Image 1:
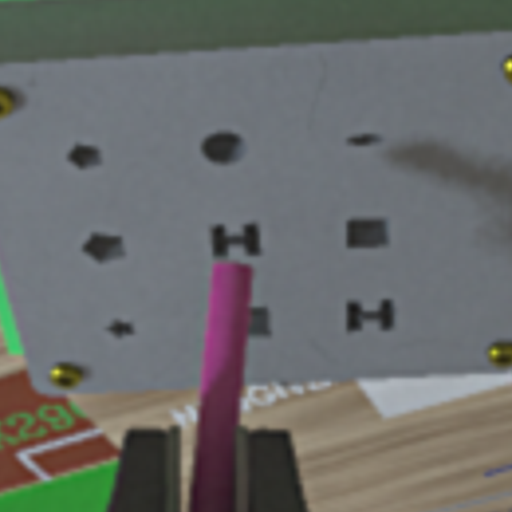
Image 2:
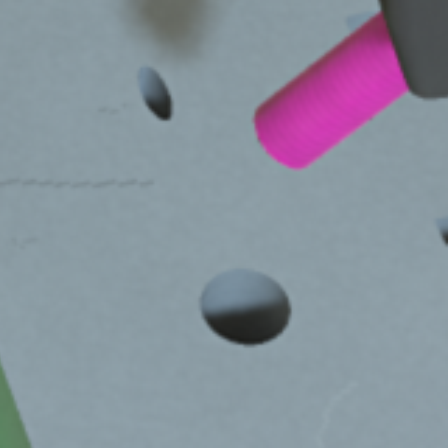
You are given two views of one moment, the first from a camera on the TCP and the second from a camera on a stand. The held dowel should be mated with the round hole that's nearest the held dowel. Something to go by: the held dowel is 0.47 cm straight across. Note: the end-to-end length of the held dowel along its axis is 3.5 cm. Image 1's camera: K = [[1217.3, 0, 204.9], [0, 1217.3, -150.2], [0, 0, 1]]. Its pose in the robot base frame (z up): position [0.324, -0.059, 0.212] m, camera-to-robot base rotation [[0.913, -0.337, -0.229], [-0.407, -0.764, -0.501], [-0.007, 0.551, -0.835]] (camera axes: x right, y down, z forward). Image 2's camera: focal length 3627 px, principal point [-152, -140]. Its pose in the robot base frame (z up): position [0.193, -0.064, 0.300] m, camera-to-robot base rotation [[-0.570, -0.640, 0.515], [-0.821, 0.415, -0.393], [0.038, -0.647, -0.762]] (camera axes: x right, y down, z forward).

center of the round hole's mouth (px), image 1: [224, 148]
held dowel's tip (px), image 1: [233, 264]
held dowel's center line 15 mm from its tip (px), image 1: [219, 410]
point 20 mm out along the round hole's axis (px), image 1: [225, 285]
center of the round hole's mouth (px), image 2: [245, 306]
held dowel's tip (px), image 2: [280, 137]
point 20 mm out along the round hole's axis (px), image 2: [286, 120]
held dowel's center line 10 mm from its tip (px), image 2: [389, 55]
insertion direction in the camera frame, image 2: [-0.04, 0.65, 0.76]
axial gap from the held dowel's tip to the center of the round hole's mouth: 16.9 mm
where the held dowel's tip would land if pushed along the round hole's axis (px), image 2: [246, 293]
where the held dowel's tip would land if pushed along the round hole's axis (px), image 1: [231, 150]

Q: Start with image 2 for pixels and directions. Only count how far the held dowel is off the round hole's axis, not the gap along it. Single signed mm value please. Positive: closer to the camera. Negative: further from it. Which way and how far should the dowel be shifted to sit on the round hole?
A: 1.0

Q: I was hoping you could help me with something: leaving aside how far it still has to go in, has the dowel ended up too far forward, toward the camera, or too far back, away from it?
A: back

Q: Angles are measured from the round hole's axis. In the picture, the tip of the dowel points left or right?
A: left

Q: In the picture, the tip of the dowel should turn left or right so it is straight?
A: right

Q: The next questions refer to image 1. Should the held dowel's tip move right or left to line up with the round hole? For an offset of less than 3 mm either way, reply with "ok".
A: ok

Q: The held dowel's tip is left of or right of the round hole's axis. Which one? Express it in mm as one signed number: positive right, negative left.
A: 0.9
